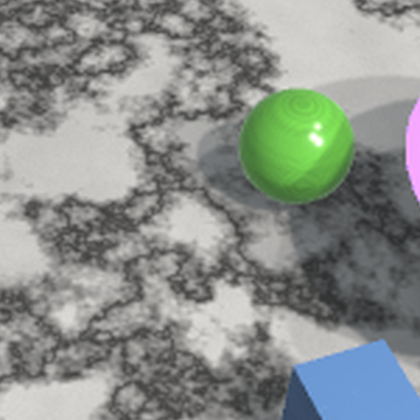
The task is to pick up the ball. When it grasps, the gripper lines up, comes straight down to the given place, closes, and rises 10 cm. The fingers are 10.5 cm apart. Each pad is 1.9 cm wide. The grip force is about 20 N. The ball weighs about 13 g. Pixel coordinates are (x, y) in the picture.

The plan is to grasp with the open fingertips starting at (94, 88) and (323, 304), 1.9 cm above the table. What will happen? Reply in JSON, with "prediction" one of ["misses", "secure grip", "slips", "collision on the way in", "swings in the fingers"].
{"prediction": "misses"}
